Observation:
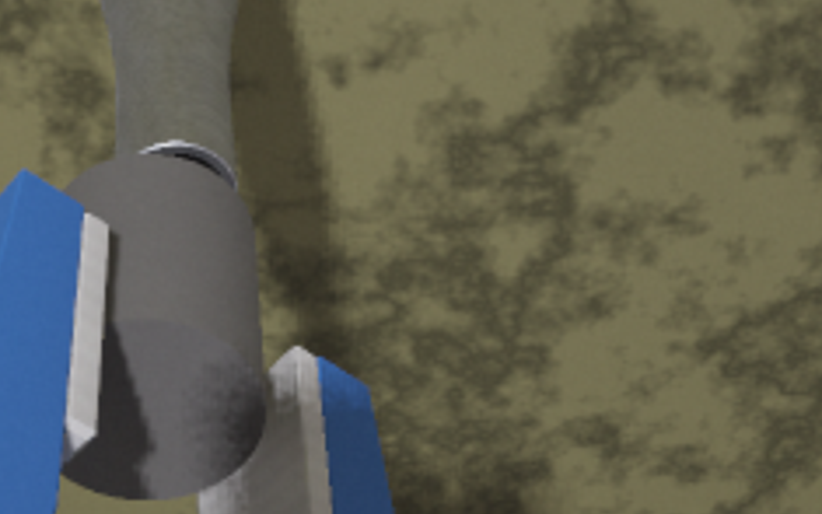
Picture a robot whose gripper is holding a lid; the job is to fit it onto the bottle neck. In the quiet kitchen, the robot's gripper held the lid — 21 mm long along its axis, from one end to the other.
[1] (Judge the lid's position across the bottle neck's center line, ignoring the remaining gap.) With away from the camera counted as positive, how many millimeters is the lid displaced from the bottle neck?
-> 3 mm
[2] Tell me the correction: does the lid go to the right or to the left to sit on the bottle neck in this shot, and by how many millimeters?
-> To the right, 2 millimeters
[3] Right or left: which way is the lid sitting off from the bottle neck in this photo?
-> left
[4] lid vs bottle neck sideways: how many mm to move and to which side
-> 2 mm, right
